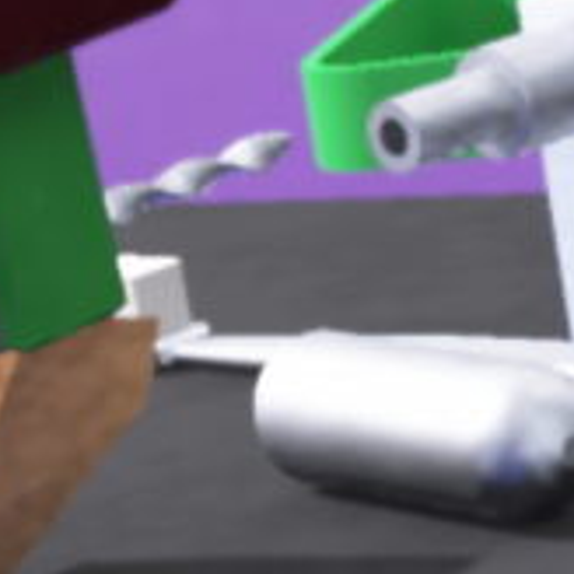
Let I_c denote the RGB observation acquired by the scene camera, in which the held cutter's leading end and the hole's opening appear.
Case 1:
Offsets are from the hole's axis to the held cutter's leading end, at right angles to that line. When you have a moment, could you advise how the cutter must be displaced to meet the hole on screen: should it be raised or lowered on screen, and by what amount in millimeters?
Lowered, 3 mm
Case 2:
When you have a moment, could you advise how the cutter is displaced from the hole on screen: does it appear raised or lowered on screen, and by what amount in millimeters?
Raised, 3 mm
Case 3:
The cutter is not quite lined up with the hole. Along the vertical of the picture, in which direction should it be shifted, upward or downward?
Downward
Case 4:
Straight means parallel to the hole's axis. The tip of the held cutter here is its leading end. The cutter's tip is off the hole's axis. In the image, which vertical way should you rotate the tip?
Down
